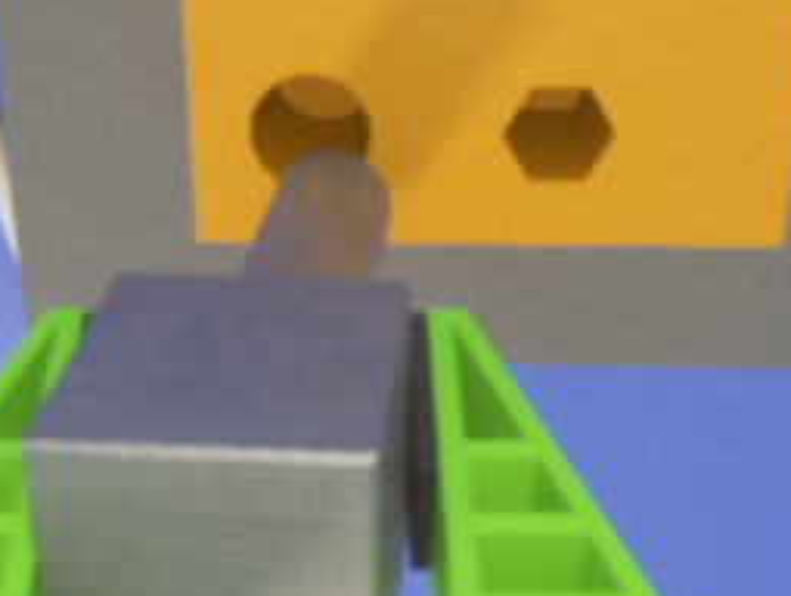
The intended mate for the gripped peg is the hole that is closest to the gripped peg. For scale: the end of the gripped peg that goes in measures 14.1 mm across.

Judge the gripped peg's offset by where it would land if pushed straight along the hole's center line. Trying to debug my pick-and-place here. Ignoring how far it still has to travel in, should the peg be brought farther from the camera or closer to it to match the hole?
Closer
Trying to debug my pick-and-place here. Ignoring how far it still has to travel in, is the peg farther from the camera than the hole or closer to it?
Farther
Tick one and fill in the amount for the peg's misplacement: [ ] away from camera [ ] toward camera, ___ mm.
Away from camera, 6.7 mm
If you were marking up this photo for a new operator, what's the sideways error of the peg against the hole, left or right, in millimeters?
Right, 4.3 mm
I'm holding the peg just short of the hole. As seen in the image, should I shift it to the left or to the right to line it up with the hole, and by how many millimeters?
To the left, 4.3 mm
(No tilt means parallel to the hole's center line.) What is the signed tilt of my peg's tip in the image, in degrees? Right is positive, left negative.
3°
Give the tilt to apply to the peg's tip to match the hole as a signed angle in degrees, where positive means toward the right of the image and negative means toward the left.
-3°
